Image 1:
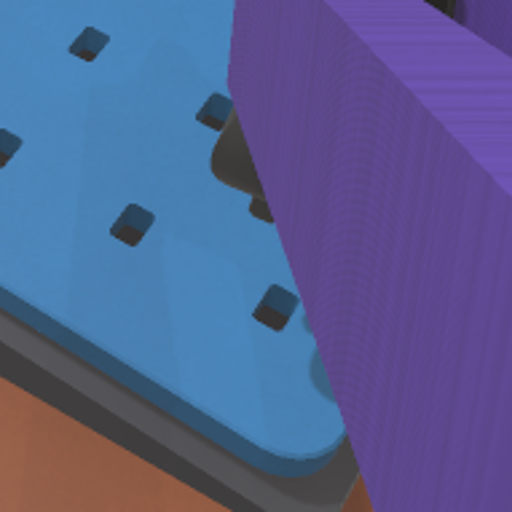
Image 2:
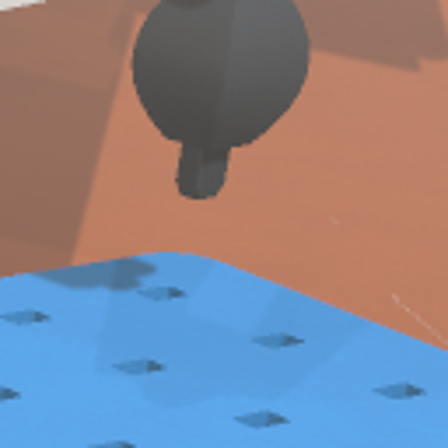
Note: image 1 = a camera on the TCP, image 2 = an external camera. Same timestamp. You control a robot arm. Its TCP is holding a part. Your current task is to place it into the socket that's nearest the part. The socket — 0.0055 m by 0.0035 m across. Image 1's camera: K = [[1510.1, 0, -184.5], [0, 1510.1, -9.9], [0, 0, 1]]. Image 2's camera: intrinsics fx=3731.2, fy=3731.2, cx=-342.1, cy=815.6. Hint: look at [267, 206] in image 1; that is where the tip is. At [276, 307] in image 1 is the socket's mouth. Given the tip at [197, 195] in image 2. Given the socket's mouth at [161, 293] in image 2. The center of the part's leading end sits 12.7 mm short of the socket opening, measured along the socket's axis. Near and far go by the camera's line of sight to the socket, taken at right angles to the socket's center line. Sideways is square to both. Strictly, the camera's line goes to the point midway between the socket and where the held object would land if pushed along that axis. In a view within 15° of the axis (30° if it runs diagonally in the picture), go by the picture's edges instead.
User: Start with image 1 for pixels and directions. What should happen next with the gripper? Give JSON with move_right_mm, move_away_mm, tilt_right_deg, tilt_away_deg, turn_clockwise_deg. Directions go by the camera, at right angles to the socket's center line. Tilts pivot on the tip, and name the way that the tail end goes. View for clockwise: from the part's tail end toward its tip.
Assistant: {"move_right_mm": 4.6, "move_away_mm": -2.5, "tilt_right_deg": 0, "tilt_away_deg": 2, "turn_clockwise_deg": 8}

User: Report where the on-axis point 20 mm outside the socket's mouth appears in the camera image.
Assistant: [321, 201]

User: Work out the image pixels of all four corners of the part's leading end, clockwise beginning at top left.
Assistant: [262, 188], [284, 197], [272, 224], [250, 215]

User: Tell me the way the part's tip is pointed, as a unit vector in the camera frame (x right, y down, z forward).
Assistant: [0.02, 0.66, 0.75]

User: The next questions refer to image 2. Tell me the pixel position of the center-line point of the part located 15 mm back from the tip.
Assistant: [221, 58]

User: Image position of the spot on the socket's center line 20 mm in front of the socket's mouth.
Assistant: [186, 116]

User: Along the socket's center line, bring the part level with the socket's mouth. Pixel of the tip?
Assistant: [181, 308]

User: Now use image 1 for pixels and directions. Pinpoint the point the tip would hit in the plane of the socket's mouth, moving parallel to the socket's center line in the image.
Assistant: [242, 273]

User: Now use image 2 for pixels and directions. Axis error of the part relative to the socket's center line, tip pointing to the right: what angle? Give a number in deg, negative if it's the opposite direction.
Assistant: -1.5

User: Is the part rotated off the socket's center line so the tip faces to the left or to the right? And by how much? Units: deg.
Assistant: left, 1.5°
